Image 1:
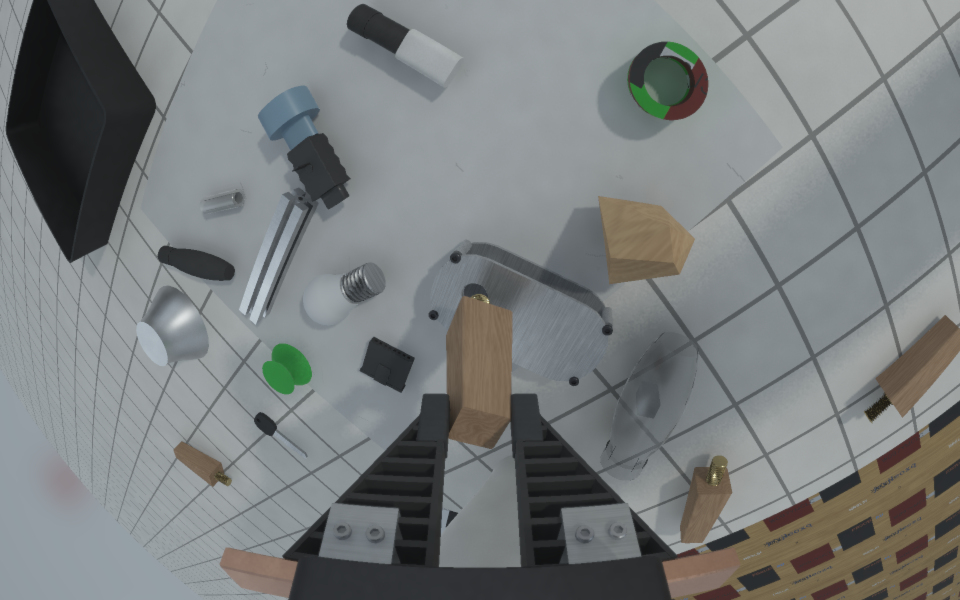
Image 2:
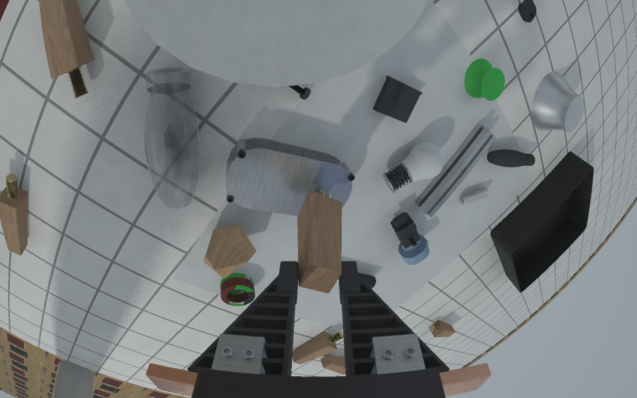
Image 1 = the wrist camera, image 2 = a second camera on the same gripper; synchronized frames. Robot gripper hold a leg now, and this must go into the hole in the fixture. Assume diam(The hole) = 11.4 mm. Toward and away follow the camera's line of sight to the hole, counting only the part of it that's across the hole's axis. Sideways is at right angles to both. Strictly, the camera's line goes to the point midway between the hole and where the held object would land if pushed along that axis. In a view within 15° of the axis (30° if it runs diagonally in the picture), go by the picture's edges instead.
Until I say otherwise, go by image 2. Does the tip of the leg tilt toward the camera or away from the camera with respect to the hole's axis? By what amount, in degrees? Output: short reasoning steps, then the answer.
Tip at (319, 196)
50 mm back along its center line: (319, 245)
If it were straight, that would be at (342, 248)
The difference has a component of 9.9 px toward the camera
At about 1.27 px/mm, that's 9.9 / 1.27 = 7.8 mm
Its tail end leans asin(7.8 / 50) = 9° that way, so its tip points away from the camera
Answer: Away, 9 deg
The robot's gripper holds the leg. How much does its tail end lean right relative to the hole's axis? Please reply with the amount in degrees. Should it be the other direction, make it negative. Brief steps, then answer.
Tip at (319, 196)
50 mm back along its center line: (319, 245)
If it were straight, that would be at (342, 248)
The difference has a component of 19.7 px left
At about 1.89 px/mm, that's 19.7 / 1.89 = 10.4 mm
Its tail end leans asin(10.4 / 50) = 12° that way, so its tip points right
Answer: -12
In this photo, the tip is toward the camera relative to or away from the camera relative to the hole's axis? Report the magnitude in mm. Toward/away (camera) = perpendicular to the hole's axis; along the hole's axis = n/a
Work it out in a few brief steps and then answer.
Image 2: tip at (319, 196), hole at (322, 196)
Image 1: tip at (478, 303), hole at (474, 295)
Let g be the gap along the axis, d the offset away from image 2's camera, and s the offset to the right in image 2
s ≈ -1.7 mm
In image 2 it looks -0.9 mm out along the axis: 0.61 g + 0.79 d + 0.01 s = -0.9
In image 1 it looks 1.9 mm out along the axis: 0.5 g - 0.58 d + 0.64 s = 1.9
Solving: g = 2.5 mm, d = -3.0 mm
Answer: Toward, 3.0 mm
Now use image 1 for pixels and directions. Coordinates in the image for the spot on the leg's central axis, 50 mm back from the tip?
(478, 377)
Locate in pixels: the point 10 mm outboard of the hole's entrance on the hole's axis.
(468, 305)
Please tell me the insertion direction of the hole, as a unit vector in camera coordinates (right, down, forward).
[0.25, -0.44, 0.86]
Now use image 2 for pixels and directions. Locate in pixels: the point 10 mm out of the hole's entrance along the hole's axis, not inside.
(326, 205)
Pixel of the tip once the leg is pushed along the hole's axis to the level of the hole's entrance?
(318, 194)
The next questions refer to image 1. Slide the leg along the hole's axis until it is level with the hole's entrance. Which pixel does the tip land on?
(480, 300)
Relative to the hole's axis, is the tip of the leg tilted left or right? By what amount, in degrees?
Left, 15 deg
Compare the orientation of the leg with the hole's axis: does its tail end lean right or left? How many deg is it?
Right, 15 deg
